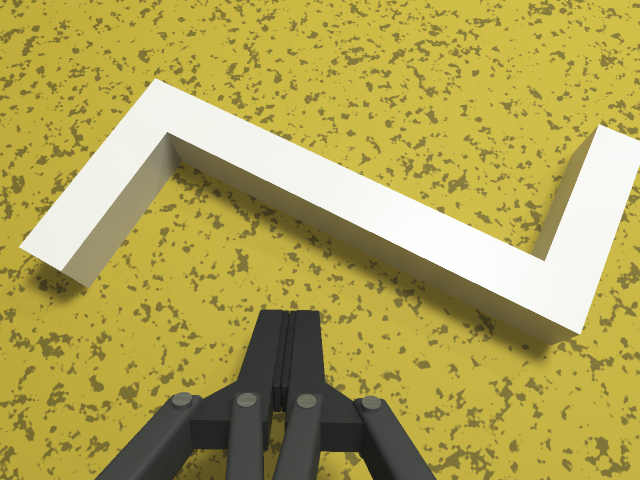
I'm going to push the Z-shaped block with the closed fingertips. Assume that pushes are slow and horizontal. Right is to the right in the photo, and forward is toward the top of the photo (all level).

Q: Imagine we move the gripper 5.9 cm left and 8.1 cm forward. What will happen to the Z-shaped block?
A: It slides, and turns clockwise by about 10° (seen from above).

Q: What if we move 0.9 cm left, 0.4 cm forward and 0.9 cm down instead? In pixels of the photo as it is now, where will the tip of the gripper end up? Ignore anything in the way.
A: [265, 314]

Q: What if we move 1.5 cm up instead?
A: [287, 311]

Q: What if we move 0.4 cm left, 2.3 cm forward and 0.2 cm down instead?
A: [280, 257]

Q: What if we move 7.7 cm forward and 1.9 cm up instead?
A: [290, 86]
